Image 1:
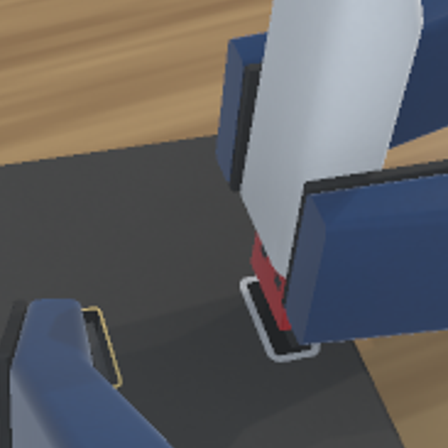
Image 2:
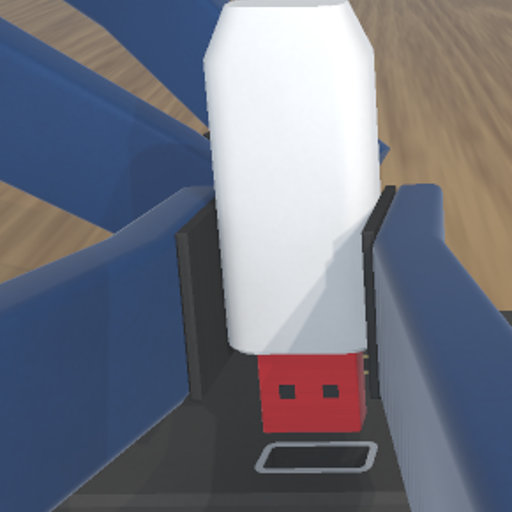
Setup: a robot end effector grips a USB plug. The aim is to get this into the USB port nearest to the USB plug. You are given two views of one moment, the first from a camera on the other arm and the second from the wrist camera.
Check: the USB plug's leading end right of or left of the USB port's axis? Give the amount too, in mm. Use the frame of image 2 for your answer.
Right, 0.1 mm
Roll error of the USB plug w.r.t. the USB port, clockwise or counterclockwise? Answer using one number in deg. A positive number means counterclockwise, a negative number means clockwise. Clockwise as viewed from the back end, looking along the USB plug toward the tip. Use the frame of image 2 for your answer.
0
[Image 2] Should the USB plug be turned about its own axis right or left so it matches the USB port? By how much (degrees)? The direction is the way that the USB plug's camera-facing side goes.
0°
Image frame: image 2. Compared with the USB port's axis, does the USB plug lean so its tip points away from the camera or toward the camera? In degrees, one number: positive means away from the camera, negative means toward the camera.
2
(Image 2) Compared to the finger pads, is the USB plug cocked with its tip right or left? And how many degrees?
0°
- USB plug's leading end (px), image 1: [281, 293]
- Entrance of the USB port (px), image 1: [278, 315]
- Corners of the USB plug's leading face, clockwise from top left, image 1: [249, 262], [281, 257], [313, 326], [280, 332]
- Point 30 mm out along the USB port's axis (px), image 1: [311, 145]
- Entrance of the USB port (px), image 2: [317, 457]
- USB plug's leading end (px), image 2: [315, 423]
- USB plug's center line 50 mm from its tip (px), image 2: [288, 27]
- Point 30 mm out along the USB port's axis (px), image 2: [302, 229]
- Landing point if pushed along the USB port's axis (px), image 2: [317, 456]
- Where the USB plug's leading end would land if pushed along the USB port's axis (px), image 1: [276, 316]
